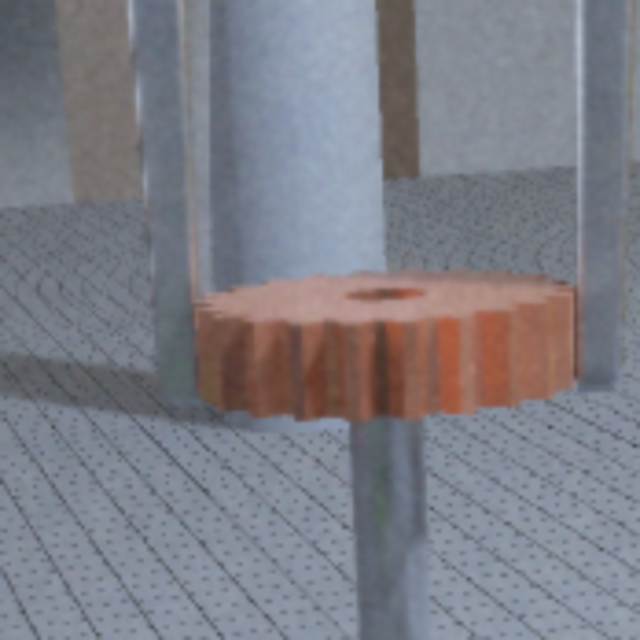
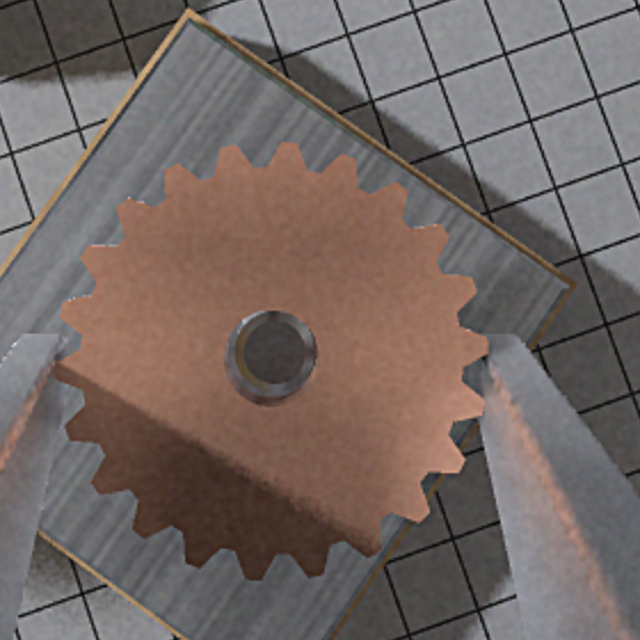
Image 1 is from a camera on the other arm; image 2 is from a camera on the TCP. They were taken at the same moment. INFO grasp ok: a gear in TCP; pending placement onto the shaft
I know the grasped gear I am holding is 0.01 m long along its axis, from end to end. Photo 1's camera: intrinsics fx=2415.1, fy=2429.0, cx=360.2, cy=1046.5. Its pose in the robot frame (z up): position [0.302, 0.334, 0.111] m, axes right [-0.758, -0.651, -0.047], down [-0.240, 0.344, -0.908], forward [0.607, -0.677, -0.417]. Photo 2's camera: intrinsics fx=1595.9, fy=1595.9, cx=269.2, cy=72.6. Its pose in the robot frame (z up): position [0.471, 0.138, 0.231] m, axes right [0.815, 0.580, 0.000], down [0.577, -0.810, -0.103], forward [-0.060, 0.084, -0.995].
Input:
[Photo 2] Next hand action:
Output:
It's lined up and straight, so slide it straight on.
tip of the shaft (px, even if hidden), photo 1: (385, 390)
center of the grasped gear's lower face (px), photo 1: (387, 385)
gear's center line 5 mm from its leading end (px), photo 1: (385, 338)
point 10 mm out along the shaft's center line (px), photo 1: (381, 295)
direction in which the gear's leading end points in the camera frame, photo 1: [0.05, 0.91, 0.42]
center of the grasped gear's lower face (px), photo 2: (271, 351)
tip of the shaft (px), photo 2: (274, 352)
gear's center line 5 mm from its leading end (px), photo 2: (271, 355)
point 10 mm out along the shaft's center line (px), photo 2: (275, 359)
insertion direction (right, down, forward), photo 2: [0.00, 0.10, 0.99]
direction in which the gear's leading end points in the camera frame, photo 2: [0.00, 0.10, 0.99]
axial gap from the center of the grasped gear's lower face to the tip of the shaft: 0.5 mm
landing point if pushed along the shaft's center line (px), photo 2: (271, 351)
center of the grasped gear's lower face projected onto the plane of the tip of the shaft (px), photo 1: (387, 390)
